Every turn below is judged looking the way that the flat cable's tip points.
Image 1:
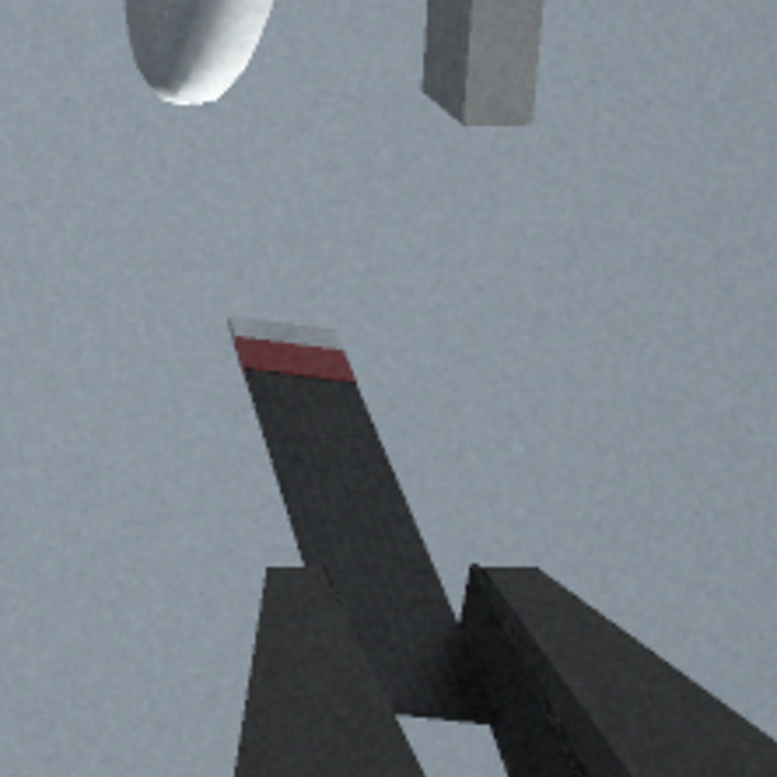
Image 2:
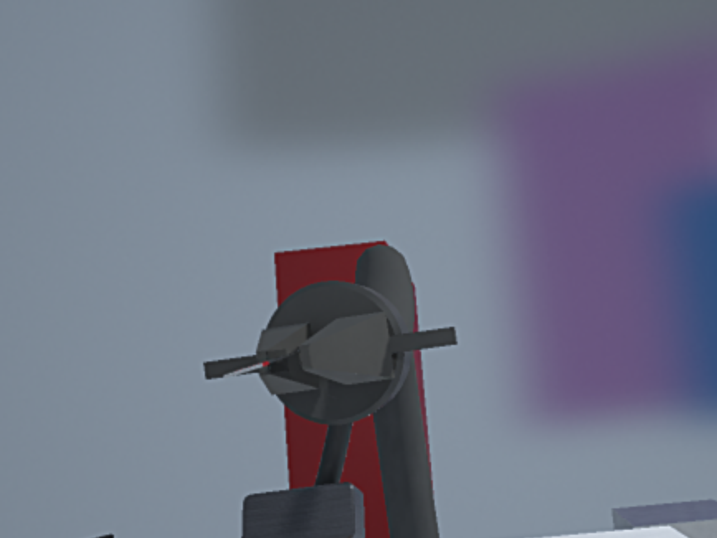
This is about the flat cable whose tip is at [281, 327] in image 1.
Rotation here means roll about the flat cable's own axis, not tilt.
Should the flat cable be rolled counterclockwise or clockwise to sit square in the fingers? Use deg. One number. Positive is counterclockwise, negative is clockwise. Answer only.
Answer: +9
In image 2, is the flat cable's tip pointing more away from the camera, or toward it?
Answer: Toward
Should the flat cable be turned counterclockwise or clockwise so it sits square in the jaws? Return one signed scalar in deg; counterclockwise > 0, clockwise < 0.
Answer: +9
